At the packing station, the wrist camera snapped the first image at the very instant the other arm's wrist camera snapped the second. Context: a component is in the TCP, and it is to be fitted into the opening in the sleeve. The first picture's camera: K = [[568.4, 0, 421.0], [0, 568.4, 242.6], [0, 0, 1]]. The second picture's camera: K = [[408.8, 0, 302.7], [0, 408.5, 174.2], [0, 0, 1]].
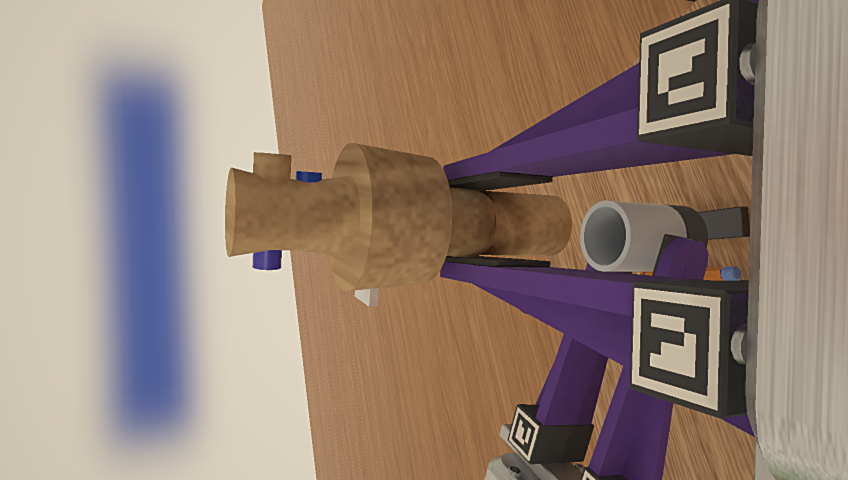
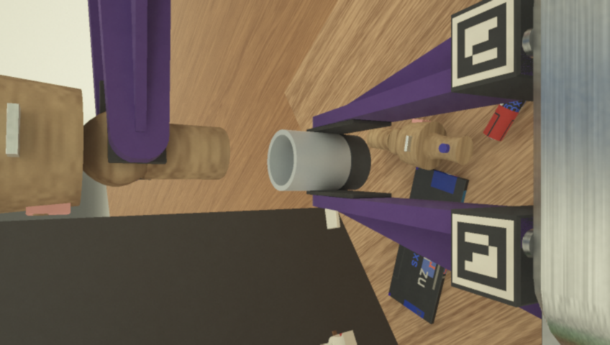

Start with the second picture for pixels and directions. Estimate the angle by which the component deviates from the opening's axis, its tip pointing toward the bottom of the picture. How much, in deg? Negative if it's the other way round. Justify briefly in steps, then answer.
Tip at (221, 153)
50 mm back along its center line: (60, 147)
If it were straight, that would be at (60, 147)
The difference has a component of 0.0 px toward the top of the picture
At about 3.36 px/mm, that's 0.0 / 3.36 = 0.0 mm
Its tail end leans asin(0.0 / 50) = 0° that way
Answer: 0
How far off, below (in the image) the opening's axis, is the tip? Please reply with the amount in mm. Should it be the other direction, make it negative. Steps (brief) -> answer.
Tip at (221, 153), opening at (281, 160)
Gap along the axis ≈ 23.0 mm
Pushed straight in, it lands at (277, 155)
Its miss has a component of 4.2 px toward the top of the picture
Scale that way ≈ 2.58 px/mm
Offset = 4.2 / 2.58 = 1.6 mm
Answer: -1.6
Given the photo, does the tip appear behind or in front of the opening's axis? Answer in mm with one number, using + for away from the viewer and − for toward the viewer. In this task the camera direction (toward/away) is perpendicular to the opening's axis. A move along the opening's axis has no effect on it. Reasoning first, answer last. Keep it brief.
The second picture: tip at (221, 153), opening at (281, 160)
The first picture: tip at (553, 225), opening at (604, 236)
Let g be the gap along the axis, d the offset away from the second picture's camera, and s the offset downward in the second picture
s ≈ -1.6 mm
In the second picture it looks 21.7 mm out along the axis: 0.88 g + 0.47 d = 21.7
In the first picture it looks -2.6 mm across the axis (down is positive): -0.96 d - 0.27 s = -2.6
Solving: g = 23.0 mm, d = 3.2 mm
Answer: 3.2
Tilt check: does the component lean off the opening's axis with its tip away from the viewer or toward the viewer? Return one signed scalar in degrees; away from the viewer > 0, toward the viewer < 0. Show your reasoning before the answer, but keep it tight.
If it were straight, the component would be seen about 70° from end-on
It's seen about 70° from end-on
Its tail end leans 70 - 70 = 0°
Answer: 0
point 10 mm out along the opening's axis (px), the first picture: (580, 235)
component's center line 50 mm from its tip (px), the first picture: (405, 219)
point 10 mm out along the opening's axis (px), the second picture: (257, 159)
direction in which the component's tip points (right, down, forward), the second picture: [0.85, 0.01, 0.52]
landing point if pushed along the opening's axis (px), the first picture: (609, 228)
